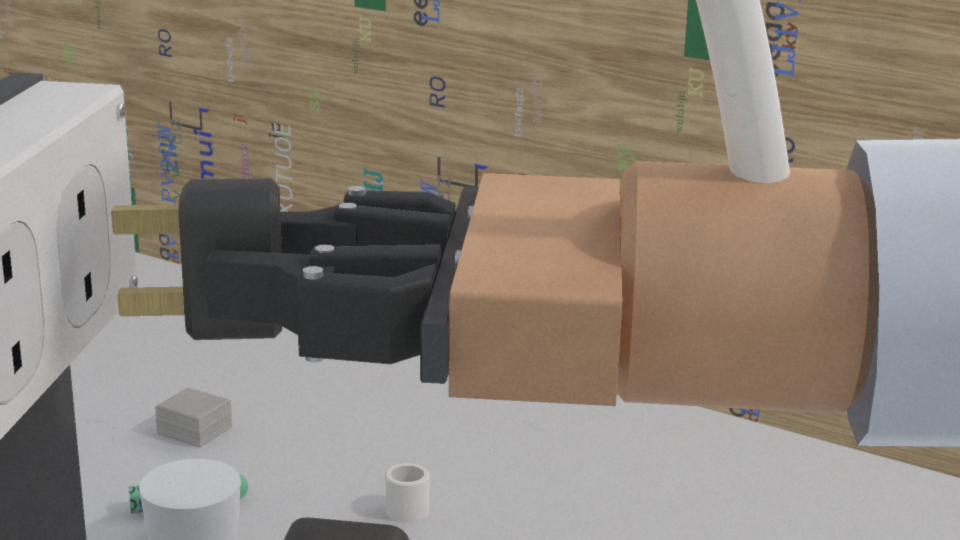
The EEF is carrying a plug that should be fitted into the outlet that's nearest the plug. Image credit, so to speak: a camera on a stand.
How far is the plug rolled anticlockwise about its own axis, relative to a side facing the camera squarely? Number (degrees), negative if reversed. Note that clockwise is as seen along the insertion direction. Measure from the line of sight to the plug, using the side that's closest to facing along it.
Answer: 20.1

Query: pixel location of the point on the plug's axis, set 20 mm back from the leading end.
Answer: x=196, y=260

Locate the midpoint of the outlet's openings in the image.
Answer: x=84, y=246

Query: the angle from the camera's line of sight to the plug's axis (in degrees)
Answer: 81.7 deg

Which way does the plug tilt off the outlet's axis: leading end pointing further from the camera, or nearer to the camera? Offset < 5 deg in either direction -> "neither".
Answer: Nearer

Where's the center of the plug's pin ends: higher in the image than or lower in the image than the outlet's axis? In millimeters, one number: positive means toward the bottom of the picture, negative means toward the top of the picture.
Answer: 3.3

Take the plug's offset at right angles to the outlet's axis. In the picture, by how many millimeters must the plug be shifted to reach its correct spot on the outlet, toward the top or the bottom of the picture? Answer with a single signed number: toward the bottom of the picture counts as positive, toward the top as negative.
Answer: -3.3 mm

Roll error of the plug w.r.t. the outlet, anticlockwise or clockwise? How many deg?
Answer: Clockwise, 1.1 deg

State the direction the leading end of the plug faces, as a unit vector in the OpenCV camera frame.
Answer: [-0.99, 0.02, -0.10]

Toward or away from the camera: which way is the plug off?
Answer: Away from the camera

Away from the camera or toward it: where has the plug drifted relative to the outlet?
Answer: Away from it

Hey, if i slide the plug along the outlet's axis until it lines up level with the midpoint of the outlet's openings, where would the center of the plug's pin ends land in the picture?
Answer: x=85, y=259

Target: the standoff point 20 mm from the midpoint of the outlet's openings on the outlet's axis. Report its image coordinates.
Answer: x=161, y=251

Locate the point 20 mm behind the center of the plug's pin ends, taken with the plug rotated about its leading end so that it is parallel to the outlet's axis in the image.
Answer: x=192, y=266

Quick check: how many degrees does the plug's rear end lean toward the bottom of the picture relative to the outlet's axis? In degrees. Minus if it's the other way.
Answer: -5.1

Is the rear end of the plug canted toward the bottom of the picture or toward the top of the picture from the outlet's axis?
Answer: Up

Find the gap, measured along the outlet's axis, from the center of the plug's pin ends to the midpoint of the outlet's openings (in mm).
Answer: 7.9 mm

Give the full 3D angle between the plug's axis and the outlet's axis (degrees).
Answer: 13.4 deg
